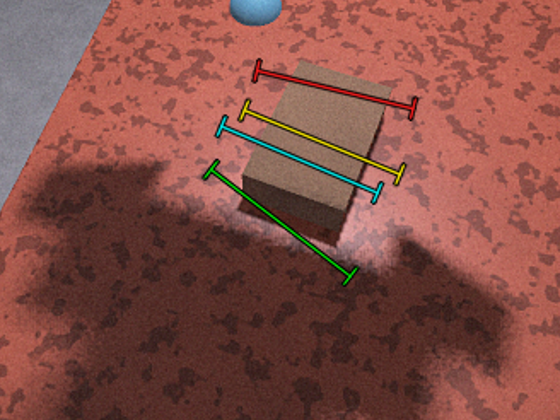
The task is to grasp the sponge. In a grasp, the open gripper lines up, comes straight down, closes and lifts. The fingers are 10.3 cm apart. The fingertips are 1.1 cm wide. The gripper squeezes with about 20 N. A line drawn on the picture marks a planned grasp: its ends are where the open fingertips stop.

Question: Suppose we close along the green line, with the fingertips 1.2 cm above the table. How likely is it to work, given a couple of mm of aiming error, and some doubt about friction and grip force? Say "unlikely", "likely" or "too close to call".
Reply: unlikely
